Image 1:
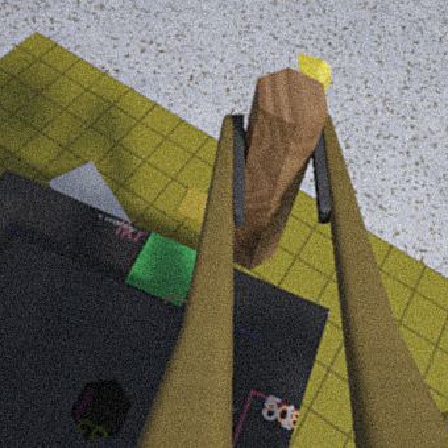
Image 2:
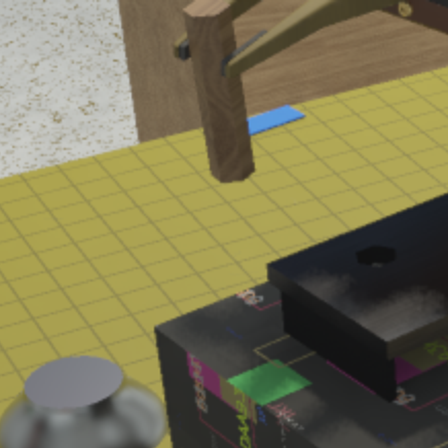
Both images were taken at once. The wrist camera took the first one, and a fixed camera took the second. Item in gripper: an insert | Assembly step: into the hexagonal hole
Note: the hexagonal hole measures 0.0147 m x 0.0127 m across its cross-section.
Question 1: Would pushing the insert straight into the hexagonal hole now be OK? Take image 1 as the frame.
Not yet. Swing the insert's upper end 3° toward the viewer, pivoting on its tip. Twist it 24° clockwise, as seen from its upper end. Move the insert 30.5 mm to the left and 29.2 mm toward the viewer. Then push it straight in.
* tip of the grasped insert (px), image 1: (248, 243)
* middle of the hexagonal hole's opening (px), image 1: (101, 408)
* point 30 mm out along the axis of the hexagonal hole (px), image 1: (93, 373)
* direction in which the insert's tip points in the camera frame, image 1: [-0.15, 0.67, 0.73]
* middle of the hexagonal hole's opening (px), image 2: (376, 255)
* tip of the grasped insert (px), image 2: (233, 173)
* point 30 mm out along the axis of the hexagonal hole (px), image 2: (371, 168)
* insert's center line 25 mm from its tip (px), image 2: (220, 95)
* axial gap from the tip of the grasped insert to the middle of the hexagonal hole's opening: 34.2 mm
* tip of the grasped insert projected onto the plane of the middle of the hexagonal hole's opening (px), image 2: (244, 273)
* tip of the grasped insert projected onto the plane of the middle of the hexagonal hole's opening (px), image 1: (232, 298)
